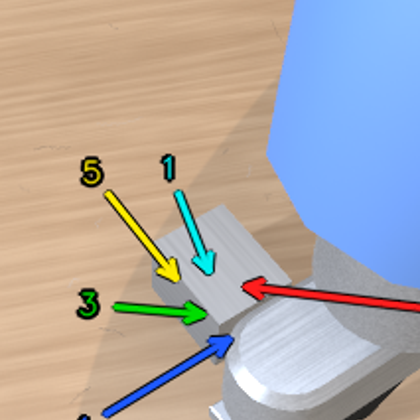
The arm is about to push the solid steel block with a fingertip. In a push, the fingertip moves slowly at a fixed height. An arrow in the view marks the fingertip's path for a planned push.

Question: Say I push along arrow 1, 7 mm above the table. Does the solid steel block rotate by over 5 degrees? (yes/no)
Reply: no

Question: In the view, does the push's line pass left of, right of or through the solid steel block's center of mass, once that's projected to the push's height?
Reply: Through it

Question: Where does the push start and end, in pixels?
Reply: From (178, 193) to (209, 271)
